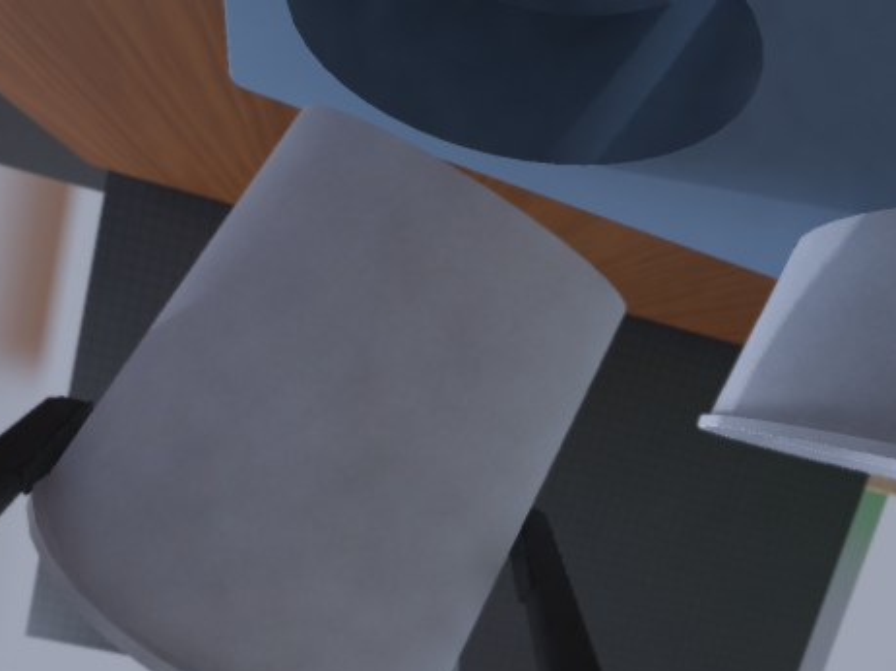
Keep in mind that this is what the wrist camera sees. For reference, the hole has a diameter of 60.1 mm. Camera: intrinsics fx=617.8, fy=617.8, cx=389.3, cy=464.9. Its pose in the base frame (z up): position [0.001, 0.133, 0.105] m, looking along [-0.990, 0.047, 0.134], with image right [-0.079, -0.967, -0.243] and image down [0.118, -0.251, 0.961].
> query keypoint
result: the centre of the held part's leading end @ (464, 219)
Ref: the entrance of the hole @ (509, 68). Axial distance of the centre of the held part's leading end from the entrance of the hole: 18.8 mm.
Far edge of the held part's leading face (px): (463, 244)
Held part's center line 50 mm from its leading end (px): (299, 503)
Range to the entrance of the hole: 9.9 cm
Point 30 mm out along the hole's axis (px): (451, 294)
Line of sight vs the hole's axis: 63.8°
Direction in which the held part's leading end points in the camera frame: [0.51, -0.83, -0.24]
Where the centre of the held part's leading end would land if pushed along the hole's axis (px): (499, 82)

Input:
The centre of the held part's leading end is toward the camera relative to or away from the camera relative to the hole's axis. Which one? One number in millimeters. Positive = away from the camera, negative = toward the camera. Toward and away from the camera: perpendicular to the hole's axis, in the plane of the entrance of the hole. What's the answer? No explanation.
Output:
4.4

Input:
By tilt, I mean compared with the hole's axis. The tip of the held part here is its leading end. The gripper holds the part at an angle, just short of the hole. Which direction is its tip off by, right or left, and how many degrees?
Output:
Right, 16.9 degrees

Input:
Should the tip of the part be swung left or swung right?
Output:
It should be swung left.

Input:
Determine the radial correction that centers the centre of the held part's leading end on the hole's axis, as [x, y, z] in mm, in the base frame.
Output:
[4.3, -0.9, 0.0]

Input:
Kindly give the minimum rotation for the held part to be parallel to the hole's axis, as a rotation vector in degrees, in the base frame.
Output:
[17, 6, 0]

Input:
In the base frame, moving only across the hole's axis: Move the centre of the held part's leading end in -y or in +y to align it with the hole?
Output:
-y

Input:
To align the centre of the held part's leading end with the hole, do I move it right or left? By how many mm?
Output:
Right, 0.8 mm

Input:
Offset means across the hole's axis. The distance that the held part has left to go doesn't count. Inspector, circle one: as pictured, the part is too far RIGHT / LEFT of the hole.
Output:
Left

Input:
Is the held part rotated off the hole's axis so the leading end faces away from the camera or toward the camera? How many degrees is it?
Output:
Toward, 6.3°

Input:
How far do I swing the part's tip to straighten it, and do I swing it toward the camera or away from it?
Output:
6.3°, away from the camera

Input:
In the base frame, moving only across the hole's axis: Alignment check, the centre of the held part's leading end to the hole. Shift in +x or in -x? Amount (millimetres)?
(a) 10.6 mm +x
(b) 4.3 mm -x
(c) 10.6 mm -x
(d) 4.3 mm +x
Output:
d
